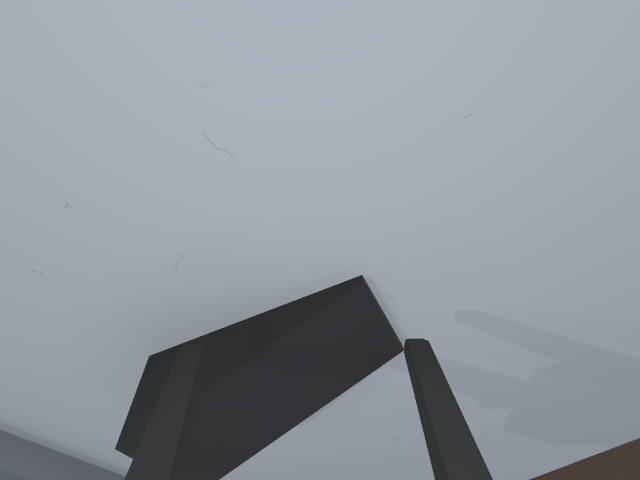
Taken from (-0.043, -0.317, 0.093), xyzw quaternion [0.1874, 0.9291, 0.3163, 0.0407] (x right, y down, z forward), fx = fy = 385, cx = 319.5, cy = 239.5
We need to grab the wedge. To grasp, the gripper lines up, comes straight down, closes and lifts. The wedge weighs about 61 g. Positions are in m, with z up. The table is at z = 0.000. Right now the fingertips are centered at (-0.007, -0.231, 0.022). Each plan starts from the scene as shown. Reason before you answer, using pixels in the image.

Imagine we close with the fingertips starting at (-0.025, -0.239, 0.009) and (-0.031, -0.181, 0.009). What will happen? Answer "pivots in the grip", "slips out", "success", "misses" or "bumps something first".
Open fingertips: (348, 281) and (413, 378)
Their height above the table: 0.009 m
Way in: clear.
Between the pads: nothing. They close 0.004 m short of it.
Answer: misses

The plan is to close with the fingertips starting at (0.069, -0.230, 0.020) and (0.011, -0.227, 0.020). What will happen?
Open fingertips: (98, 405) and (258, 366)
Their height above the table: 0.020 m
Way in: clear.
The fingers overlap it by 0.010 m from their tips.
They meet a corner or a slope.
That's too steep for friction to hold.
Answer: It slips out as the fingers close.
